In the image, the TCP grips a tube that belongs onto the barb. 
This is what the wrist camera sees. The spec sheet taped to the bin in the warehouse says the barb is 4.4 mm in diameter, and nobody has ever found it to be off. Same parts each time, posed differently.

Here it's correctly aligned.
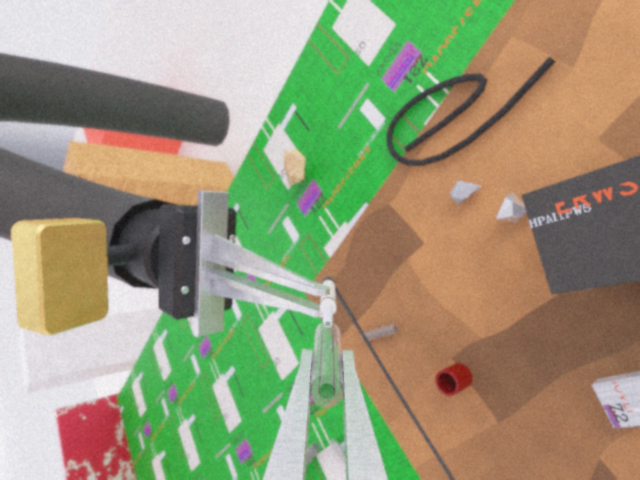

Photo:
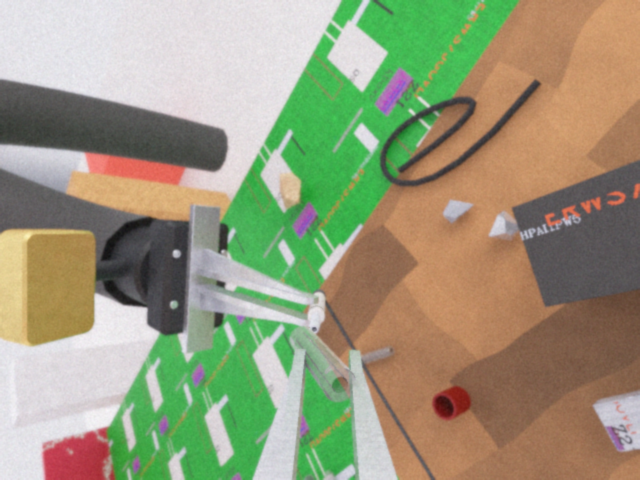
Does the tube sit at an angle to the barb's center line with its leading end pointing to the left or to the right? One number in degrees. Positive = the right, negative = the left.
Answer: -17

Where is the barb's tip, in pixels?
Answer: (314, 329)

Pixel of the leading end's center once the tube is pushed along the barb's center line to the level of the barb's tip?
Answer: (303, 332)

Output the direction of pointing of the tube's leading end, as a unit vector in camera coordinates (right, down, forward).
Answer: [-0.28, -0.05, 0.96]

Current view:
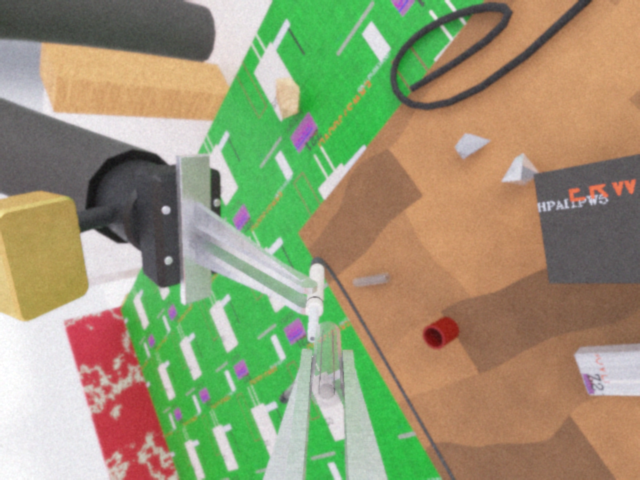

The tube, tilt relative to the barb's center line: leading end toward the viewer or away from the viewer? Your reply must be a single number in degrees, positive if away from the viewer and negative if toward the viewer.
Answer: 13

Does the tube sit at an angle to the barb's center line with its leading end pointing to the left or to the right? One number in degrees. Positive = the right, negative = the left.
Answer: 1

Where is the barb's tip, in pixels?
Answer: (312, 338)

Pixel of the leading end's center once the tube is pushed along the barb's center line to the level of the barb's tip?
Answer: (327, 330)

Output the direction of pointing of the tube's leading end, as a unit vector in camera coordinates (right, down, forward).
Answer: [0.02, -0.12, 0.99]

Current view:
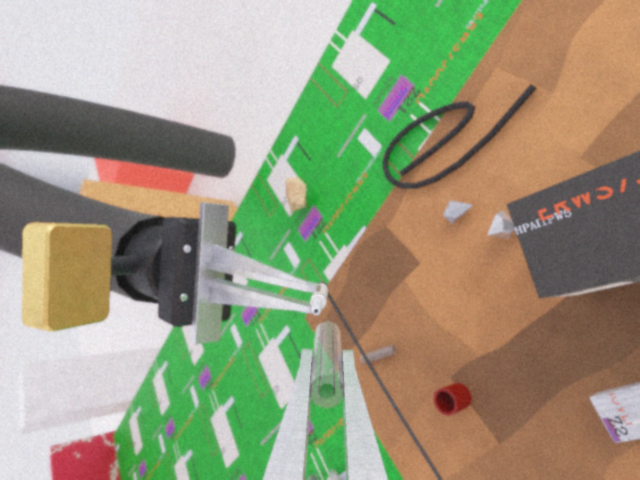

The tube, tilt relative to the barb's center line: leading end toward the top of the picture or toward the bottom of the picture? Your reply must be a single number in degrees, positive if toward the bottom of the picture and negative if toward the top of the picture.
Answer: -6

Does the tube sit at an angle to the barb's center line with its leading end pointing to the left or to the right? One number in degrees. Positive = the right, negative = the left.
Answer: -1

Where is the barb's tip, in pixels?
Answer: (316, 311)

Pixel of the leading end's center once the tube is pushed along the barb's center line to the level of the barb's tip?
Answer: (328, 322)

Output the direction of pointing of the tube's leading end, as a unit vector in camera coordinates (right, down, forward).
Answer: [0.02, -0.12, 0.99]

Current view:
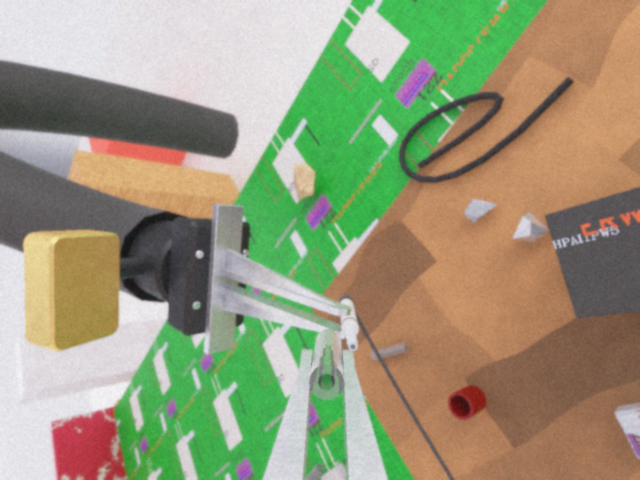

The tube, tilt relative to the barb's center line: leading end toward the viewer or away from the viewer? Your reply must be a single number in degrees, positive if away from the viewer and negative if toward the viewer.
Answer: 5

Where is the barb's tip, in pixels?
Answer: (353, 346)

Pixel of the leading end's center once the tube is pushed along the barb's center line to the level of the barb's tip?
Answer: (328, 337)

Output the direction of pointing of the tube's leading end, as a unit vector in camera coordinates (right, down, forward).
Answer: [0.03, 0.01, 1.00]
